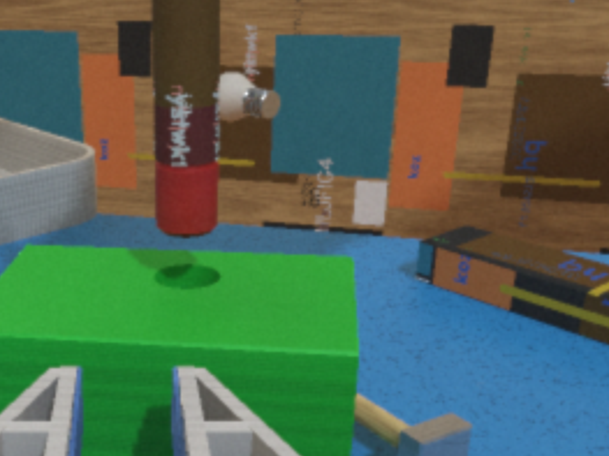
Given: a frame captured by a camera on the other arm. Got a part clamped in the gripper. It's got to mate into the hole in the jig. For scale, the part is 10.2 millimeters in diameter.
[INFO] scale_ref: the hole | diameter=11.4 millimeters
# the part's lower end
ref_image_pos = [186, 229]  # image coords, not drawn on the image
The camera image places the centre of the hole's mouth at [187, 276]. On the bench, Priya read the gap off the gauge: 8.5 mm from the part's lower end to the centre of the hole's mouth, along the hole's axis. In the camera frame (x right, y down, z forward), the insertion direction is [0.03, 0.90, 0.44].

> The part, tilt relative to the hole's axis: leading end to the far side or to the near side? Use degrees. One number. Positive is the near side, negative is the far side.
0

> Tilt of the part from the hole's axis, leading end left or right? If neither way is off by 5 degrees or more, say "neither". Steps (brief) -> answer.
Leading end at [186, 229]
30 mm back along its center line: [186, 40]
If it were straight, that would be at [186, 40]
The difference has a component of 0.0 px left
At about 6.64 px/mm, that's 0.0 / 6.64 = 0.0 mm
Its back end leans asin(0.0 / 30) = 0° that way
Answer: neither
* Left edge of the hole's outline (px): [153, 276]
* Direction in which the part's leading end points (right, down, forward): [0.03, 0.90, 0.44]
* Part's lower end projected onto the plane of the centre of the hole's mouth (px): [186, 277]
